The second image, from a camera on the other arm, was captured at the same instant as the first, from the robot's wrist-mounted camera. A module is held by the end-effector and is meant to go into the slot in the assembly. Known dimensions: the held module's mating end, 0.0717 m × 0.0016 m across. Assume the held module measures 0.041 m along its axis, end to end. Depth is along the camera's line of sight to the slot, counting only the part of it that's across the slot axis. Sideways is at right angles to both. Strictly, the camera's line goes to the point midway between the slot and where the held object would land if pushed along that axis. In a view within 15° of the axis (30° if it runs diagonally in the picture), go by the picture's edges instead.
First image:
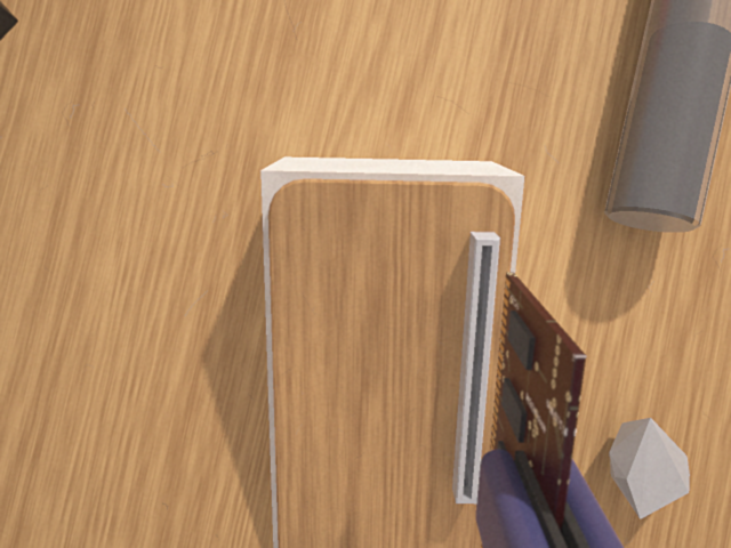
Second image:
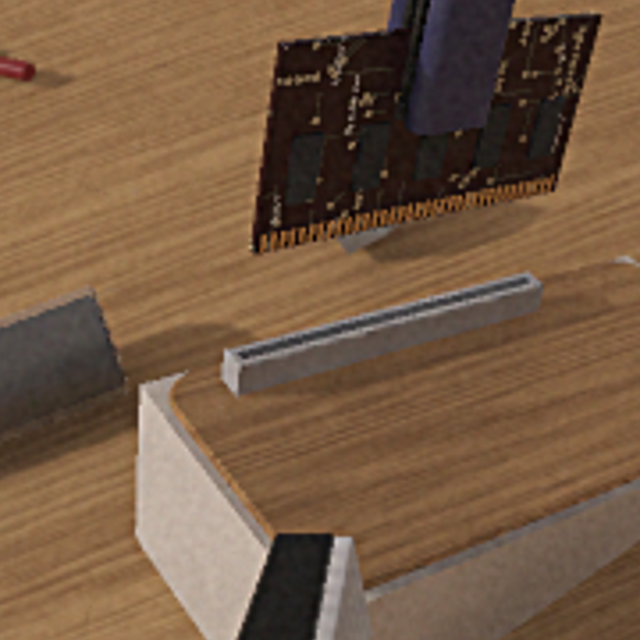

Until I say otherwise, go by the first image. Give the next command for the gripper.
It's lined up and straight, so guide it straight in.
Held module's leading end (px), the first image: (495, 427)
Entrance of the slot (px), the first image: (476, 381)
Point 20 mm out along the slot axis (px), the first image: (492, 421)
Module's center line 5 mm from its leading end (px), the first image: (500, 440)
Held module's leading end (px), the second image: (413, 218)
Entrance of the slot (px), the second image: (396, 314)
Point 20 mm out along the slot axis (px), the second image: (412, 230)
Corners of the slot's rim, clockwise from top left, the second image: (239, 351), (525, 276), (532, 283), (245, 359)
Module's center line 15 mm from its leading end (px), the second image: (427, 150)
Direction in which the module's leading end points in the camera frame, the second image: [-0.25, 0.79, 0.55]
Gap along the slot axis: 22.9 mm
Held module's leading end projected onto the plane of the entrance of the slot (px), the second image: (394, 314)
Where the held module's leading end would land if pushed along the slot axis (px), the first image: (476, 379)
